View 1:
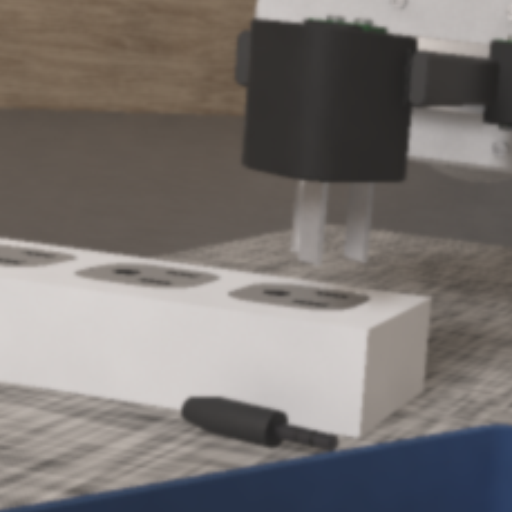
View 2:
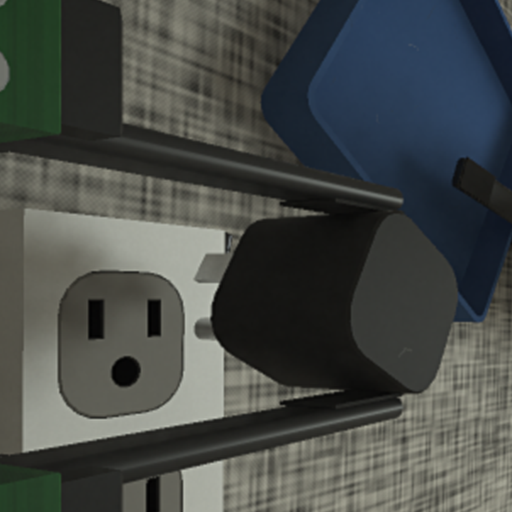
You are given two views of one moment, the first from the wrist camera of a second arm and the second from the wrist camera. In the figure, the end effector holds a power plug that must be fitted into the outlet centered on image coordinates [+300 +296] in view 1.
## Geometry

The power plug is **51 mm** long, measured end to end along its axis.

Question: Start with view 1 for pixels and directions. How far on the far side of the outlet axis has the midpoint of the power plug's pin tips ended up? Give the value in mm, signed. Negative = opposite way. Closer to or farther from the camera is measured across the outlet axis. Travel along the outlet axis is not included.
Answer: -14
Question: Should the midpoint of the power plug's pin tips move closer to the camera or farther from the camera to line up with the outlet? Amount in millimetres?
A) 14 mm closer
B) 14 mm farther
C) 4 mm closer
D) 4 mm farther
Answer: B
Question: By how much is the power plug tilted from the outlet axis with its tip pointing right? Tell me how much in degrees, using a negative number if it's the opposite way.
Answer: 0
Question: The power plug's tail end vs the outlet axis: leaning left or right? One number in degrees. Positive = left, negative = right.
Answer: 0
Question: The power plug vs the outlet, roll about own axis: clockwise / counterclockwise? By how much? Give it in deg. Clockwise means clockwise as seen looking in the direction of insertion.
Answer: clockwise, 29 degrees
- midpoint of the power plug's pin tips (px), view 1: x=318, y=257
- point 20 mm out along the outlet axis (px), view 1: x=306, y=211
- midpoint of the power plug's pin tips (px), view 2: x=213, y=304
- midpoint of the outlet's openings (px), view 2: x=126, y=343
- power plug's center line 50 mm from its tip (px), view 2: x=407, y=304
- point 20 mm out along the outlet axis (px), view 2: x=194, y=346
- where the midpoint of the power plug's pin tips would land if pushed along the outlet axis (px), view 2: x=175, y=303
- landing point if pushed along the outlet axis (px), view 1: x=314, y=308
